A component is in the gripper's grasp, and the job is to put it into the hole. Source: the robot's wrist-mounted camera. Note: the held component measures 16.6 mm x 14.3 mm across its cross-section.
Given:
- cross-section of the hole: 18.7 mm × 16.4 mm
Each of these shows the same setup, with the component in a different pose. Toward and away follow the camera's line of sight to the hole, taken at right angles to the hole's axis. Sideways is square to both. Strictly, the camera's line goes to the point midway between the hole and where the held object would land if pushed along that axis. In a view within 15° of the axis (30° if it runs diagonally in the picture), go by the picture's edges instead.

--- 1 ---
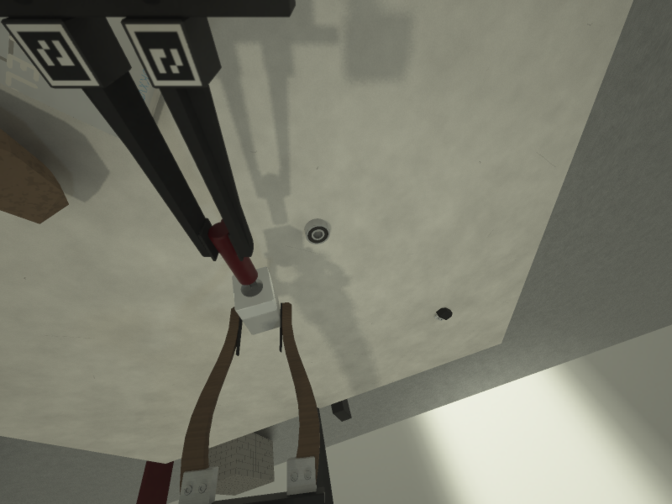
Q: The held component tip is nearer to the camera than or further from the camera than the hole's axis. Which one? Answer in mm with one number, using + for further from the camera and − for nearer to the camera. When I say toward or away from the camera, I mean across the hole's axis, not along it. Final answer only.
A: 2.8

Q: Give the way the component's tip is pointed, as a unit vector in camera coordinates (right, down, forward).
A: [0.06, 0.61, 0.79]

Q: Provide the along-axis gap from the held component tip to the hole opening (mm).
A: 9.1 mm

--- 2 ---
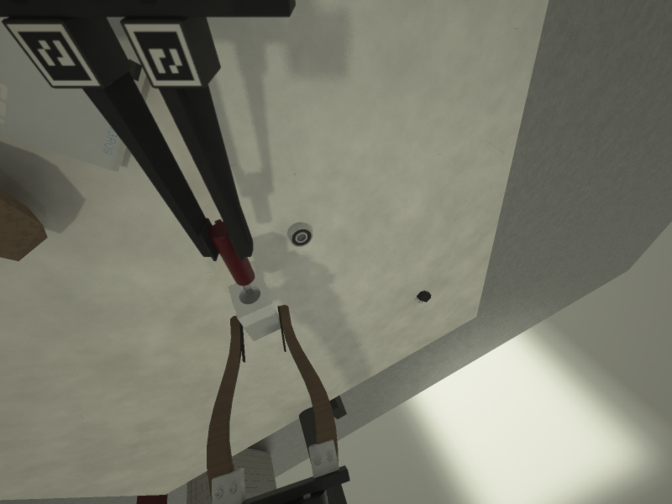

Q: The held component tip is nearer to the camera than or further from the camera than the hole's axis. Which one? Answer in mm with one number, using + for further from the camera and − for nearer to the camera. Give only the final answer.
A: 1.4

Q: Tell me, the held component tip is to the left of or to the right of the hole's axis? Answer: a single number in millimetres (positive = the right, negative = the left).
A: 2.6

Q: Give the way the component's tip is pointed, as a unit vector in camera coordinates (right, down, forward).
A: [0.00, 0.62, 0.78]

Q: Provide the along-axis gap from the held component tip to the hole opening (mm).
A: 19.9 mm

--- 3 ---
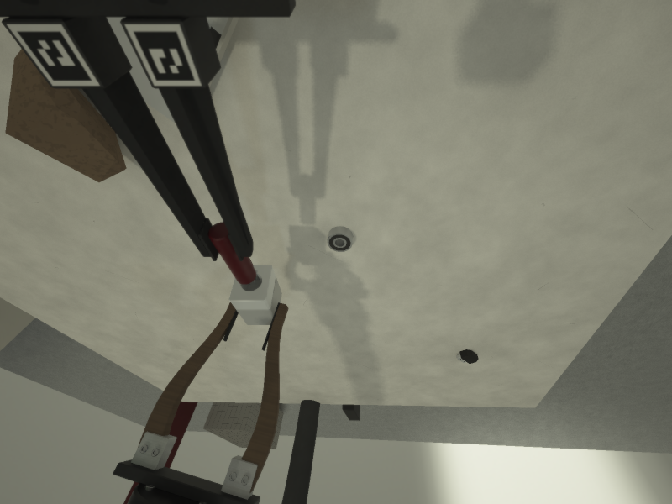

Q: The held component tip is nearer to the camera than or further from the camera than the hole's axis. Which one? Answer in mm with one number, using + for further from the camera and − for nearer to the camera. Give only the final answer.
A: -1.6

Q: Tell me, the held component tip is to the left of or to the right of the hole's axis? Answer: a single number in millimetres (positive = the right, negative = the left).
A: -1.2

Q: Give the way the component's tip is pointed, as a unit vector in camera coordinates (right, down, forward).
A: [0.02, 0.59, 0.81]

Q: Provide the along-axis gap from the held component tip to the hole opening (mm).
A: 10.6 mm

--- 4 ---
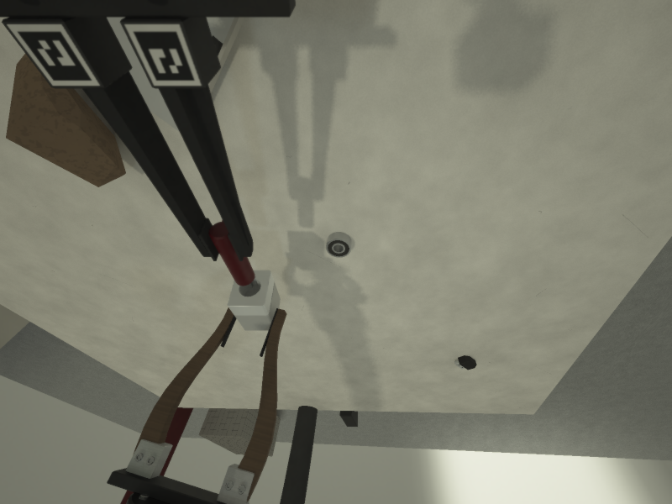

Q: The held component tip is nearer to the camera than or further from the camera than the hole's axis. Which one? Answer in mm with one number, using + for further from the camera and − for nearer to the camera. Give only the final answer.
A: 0.0

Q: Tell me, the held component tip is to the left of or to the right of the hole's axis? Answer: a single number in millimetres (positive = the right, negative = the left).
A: 0.0

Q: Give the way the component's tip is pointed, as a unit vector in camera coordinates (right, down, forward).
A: [0.00, 0.62, 0.78]

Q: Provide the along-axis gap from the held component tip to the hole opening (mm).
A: 12.8 mm

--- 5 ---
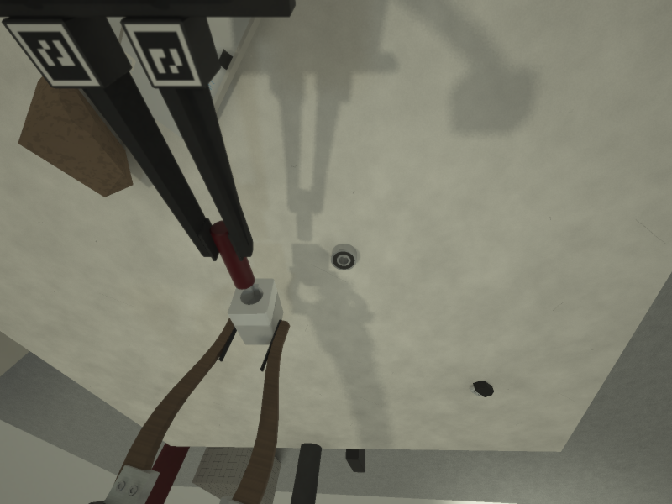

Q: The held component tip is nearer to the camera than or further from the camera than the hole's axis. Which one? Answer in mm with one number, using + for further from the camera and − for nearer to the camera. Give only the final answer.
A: 6.0

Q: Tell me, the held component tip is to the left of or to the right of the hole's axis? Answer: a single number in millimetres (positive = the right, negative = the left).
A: -0.8

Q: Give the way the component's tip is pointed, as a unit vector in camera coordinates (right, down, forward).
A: [0.02, 0.71, 0.71]

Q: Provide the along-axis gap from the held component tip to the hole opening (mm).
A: 9.1 mm

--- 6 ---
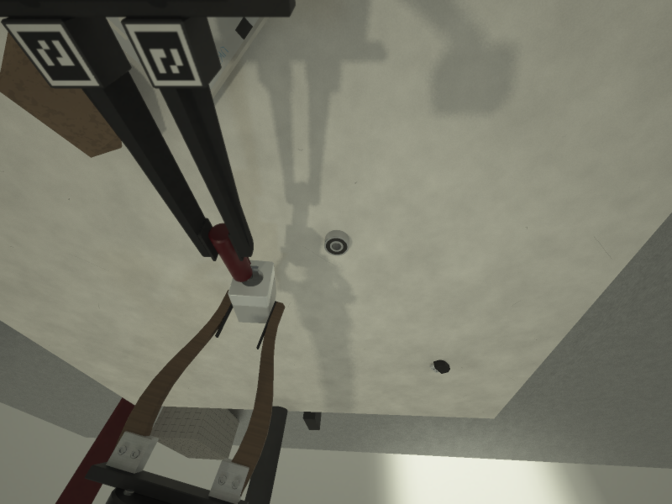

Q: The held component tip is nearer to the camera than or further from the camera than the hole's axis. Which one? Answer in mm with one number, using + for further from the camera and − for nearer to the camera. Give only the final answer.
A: 2.5

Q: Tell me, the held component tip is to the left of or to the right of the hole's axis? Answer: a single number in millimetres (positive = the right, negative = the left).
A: -5.7

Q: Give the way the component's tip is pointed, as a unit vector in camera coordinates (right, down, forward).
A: [-0.06, 0.53, 0.84]

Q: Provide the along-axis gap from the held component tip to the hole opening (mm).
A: 3.5 mm
